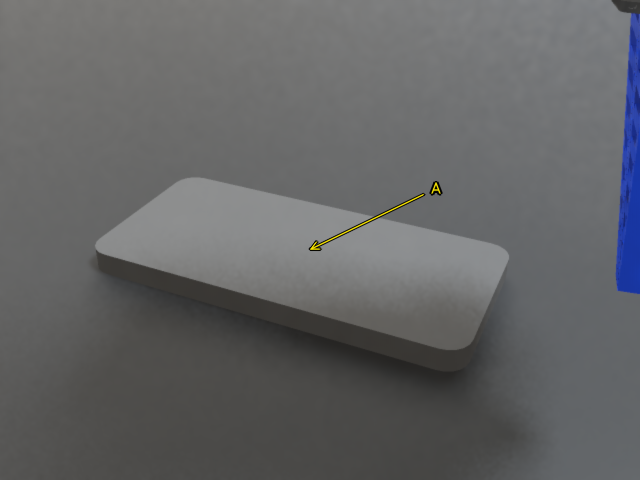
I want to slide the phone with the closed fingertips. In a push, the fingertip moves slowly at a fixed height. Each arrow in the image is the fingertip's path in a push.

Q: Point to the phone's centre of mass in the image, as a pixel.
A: (301, 258)
